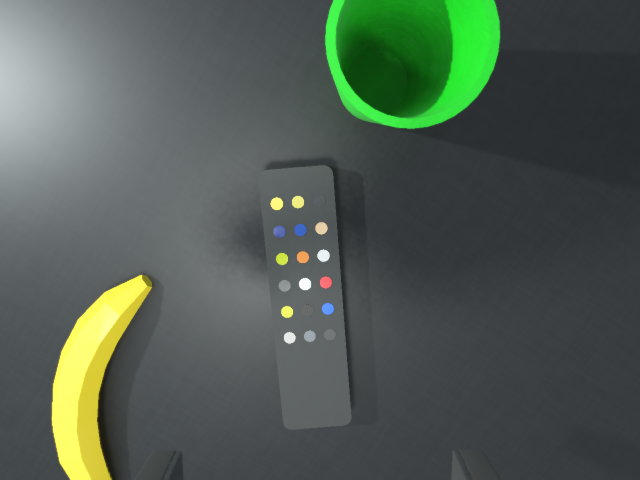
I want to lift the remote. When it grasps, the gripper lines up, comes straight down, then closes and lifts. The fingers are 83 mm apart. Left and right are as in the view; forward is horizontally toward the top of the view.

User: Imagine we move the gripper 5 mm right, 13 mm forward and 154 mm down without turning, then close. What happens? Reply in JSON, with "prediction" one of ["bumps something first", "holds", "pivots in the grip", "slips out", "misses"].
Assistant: {"prediction": "holds"}

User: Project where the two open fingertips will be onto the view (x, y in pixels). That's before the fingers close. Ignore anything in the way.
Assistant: [257, 291] and [392, 291]

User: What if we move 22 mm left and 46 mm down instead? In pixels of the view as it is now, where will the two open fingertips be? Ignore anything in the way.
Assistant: [159, 397] and [367, 397]
